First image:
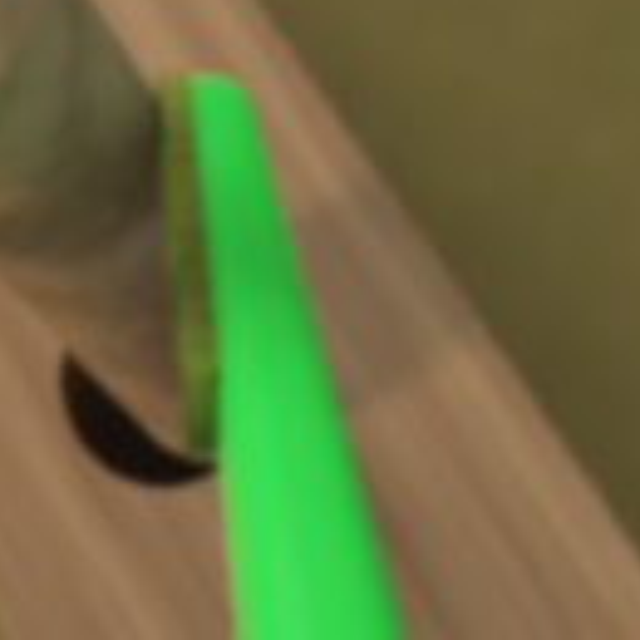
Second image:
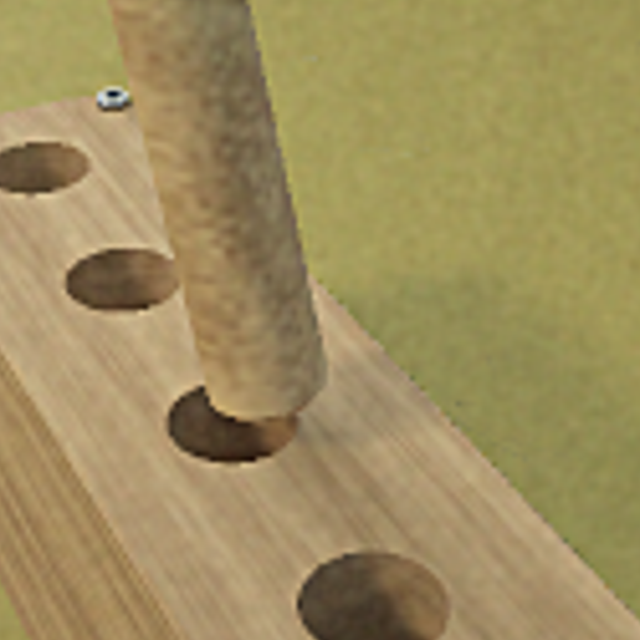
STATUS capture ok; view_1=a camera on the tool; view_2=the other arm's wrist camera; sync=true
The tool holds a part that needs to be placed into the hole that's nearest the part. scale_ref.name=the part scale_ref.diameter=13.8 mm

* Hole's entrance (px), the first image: (160, 378)
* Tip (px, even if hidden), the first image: (221, 366)
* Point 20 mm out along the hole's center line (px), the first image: (156, 329)
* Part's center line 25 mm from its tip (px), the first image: (145, 273)
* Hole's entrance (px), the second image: (232, 420)
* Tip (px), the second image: (272, 398)
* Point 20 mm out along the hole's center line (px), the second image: (230, 275)
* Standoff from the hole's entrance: 0.3 cm
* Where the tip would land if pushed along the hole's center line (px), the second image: (272, 421)
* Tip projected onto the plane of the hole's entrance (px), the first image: (221, 374)

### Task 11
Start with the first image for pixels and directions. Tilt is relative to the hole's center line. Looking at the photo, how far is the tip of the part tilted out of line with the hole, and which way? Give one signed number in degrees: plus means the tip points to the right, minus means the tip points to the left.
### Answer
11.6°

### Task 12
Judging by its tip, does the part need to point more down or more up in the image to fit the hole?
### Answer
up

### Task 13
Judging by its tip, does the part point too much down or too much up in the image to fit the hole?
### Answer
down

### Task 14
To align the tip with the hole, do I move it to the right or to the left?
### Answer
Left

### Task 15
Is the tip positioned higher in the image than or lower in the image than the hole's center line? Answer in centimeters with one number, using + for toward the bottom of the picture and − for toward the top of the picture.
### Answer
0.0
